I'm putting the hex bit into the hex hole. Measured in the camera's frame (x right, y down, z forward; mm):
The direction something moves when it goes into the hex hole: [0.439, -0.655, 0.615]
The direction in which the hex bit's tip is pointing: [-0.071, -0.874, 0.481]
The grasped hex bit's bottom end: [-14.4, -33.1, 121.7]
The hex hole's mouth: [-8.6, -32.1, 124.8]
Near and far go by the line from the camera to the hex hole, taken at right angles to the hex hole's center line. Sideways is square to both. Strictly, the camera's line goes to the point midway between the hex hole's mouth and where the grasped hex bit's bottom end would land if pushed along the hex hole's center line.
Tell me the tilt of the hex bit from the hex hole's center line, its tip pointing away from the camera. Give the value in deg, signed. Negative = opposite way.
9

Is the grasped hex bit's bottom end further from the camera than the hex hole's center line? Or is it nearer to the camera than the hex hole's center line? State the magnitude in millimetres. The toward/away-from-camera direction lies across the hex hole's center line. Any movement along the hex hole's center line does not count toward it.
further, 0.8 mm

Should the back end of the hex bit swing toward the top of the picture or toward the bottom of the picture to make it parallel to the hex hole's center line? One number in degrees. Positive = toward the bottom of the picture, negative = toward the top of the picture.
-32

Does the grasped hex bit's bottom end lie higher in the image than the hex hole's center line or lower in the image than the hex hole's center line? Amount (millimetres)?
higher, 5.4 mm
